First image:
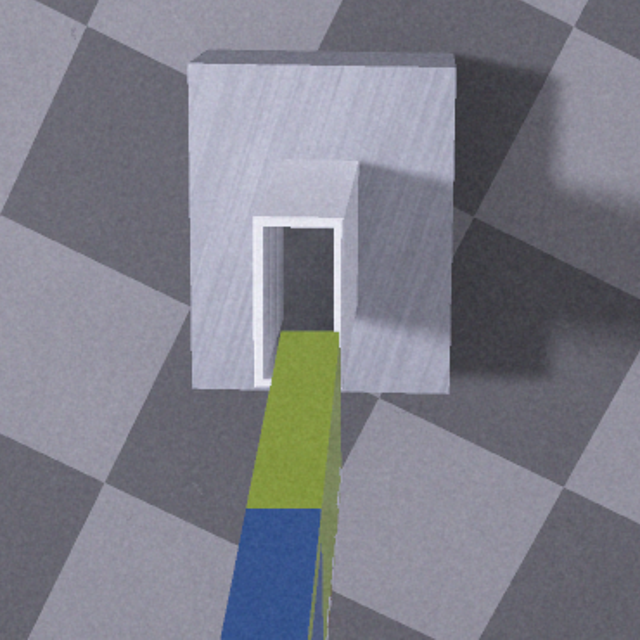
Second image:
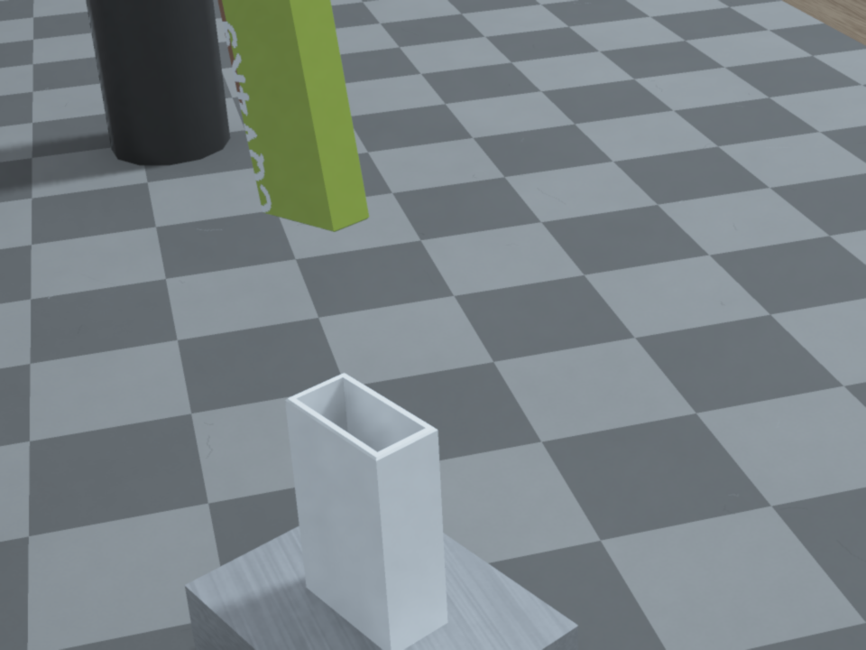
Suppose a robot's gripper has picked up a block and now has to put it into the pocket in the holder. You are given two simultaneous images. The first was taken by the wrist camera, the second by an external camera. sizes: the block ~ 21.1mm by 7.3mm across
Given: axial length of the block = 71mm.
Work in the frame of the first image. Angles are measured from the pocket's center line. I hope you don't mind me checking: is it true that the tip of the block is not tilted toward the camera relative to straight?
No

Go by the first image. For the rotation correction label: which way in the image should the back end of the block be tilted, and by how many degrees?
Left, 3°

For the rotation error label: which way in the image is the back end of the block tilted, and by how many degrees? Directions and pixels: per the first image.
Right, 3°

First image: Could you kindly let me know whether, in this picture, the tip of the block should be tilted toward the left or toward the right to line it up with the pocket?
The tip should be tilted toward the right.

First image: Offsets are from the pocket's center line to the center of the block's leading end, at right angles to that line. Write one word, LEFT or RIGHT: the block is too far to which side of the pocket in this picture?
RIGHT

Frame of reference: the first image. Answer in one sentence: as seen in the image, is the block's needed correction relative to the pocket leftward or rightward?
Its needed correction is leftward.

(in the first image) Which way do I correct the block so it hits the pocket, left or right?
left
